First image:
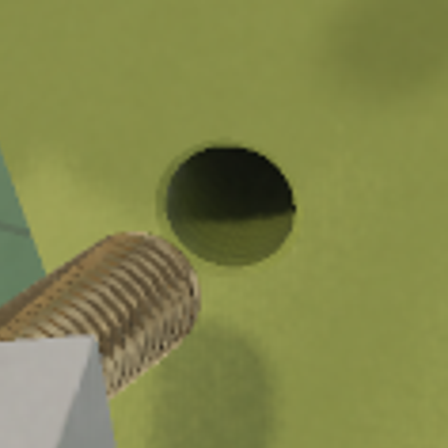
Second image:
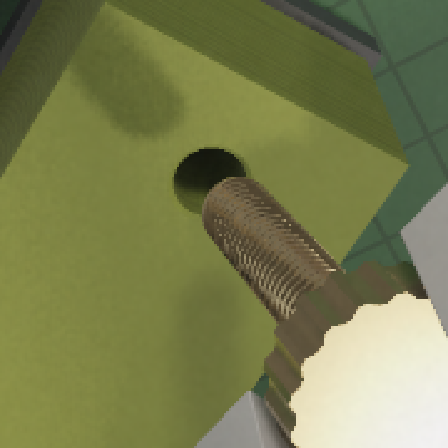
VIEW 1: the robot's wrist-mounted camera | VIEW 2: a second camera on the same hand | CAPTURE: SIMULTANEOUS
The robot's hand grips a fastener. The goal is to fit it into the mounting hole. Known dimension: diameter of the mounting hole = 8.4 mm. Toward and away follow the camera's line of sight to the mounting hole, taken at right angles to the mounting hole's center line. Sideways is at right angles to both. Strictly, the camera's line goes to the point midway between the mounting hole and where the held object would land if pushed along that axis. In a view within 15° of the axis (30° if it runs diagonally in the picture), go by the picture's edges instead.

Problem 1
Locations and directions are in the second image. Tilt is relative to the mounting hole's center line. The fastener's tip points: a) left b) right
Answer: a
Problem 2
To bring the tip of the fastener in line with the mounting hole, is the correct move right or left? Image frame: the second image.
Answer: Left
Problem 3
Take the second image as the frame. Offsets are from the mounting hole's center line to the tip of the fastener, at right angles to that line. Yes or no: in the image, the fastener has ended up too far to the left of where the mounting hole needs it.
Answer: No
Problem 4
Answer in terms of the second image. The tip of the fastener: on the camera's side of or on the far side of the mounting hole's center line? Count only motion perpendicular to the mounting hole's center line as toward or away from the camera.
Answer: Camera's side
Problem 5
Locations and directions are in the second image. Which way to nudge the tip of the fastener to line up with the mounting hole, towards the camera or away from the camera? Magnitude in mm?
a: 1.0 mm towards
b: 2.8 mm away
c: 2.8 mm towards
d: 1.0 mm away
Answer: b
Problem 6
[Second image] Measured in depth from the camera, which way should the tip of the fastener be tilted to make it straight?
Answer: Toward the camera
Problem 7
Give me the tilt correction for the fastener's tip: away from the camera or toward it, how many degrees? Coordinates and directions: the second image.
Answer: Toward the camera, 5.9°
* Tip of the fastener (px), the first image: (142, 290)
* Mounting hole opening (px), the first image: (229, 209)
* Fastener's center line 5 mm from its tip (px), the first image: (109, 314)
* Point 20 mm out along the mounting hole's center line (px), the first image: (178, 308)
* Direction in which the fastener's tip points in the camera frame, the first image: [0.13, -0.31, 0.94]
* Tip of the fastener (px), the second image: (235, 210)
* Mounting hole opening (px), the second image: (210, 184)
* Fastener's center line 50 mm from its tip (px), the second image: (396, 396)
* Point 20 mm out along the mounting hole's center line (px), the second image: (226, 267)
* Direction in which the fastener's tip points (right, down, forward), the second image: [-0.22, -0.39, 0.89]
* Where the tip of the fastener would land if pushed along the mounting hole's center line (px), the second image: (224, 158)
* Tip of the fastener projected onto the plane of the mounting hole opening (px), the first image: (178, 225)
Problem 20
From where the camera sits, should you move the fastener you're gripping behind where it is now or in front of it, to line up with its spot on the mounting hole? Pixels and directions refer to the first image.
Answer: In front
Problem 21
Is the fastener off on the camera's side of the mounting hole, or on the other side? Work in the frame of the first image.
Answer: the other side
